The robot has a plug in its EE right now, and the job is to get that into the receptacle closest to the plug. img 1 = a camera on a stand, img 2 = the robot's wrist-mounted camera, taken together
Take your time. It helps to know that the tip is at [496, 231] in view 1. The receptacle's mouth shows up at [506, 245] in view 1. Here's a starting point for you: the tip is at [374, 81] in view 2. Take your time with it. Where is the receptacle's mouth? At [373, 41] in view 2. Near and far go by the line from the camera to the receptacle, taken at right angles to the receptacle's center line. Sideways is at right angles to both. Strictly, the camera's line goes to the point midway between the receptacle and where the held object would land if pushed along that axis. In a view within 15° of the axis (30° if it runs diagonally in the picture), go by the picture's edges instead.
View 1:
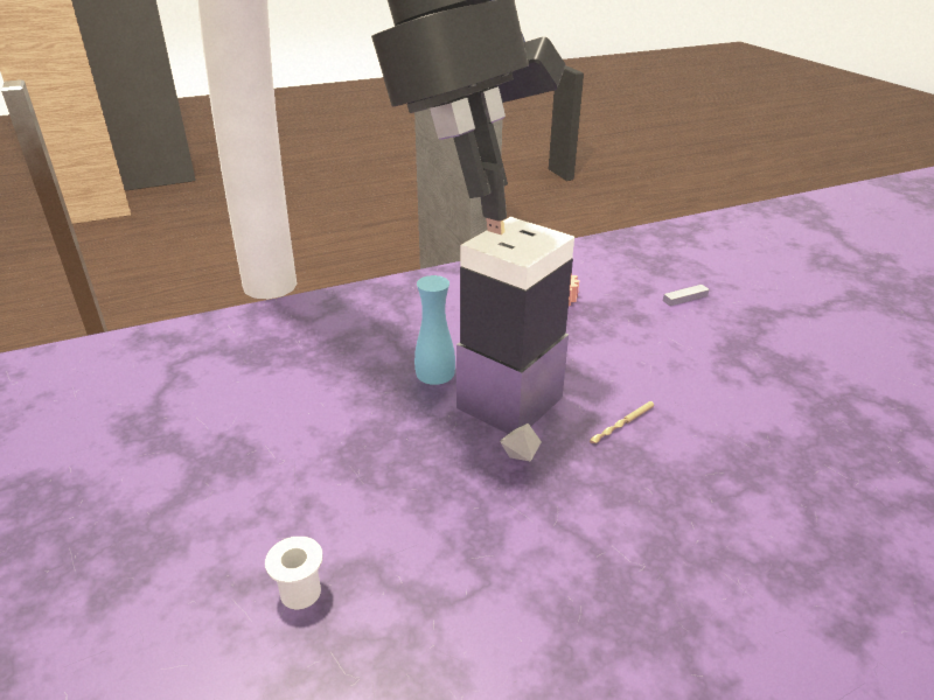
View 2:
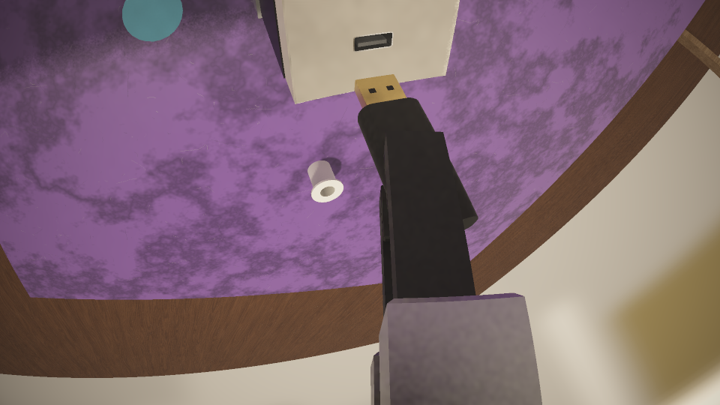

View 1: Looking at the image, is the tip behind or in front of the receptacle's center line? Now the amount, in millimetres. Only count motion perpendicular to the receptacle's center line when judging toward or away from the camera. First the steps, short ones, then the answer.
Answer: View 1: tip at [496, 231], receptacle at [506, 245]
View 2: tip at [374, 81], receptacle at [373, 41]
Let g be the gap along the axis, d the offset away from view 1's camera, and s the offset to the right in view 1
s ≈ -7.5 mm
In view 1 it looks 9.3 mm out along the axis: 0.9 g + 0.44 d = 9.3
In view 2 it looks 9.3 mm out along the axis: 0.58 g - 0.82 d + 0.03 s = 9.3
Solving: g = 11.9 mm, d = -3.2 mm
Final answer: In front, 3.2 mm
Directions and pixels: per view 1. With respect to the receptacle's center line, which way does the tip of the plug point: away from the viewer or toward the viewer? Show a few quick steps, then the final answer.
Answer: Tip at [496, 231]
30 mm back along its center line: [492, 192]
If it were straight, that would be at [497, 190]
The difference has a component of 1.7 px toward the viewer
At about 0.57 px/mm, that's 1.7 / 0.57 = 3.0 mm
Its back end leans asin(3.0 / 30) = 6° that way, so its tip points away from the viewer
Final answer: Away
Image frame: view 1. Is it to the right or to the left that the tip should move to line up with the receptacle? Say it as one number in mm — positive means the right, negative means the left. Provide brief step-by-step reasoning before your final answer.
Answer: Tip at [496, 231], receptacle at [506, 245]
Gap along the axis ≈ 11.9 mm
Pushed straight in, it lands at [495, 247]
Its miss has a component of 10.6 px to the left
Scale that way ≈ 1.42 px/mm
Offset = 10.6 / 1.42 = 7.5 mm
Final answer: 7.5
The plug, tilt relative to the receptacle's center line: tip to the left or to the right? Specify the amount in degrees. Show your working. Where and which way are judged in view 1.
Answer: Tip at [496, 231]
30 mm back along its center line: [492, 192]
If it were straight, that would be at [497, 190]
The difference has a component of 5.3 px to the left
At about 1.5 px/mm, that's 5.3 / 1.5 = 3.5 mm
Its back end leans asin(3.5 / 30) = 7° that way, so its tip points to the right
Final answer: Right, 7 degrees
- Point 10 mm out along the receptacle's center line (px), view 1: [507, 232]
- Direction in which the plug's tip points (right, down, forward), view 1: [0.12, 0.76, 0.64]
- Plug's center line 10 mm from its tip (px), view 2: [385, 105]
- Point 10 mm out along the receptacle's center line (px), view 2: [386, 56]
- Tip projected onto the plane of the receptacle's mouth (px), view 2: [360, 62]
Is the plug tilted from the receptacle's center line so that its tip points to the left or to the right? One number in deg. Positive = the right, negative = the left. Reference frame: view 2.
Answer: 7
